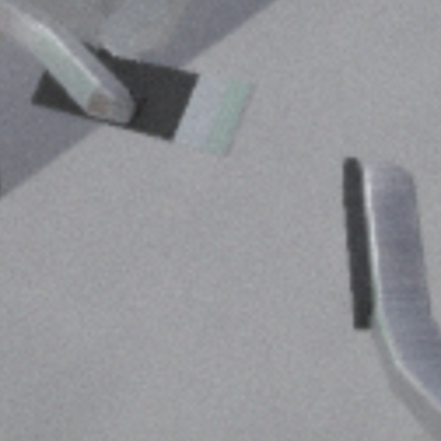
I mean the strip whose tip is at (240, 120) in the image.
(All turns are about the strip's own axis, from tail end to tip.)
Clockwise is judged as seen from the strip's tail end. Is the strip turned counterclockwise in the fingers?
yes
